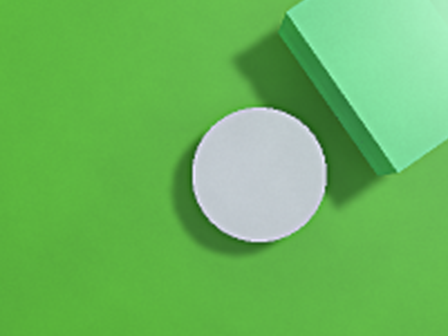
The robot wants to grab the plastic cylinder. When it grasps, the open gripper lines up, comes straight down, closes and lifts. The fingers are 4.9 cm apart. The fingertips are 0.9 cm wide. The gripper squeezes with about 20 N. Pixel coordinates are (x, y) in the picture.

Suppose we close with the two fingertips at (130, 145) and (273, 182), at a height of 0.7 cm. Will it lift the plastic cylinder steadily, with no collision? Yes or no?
No
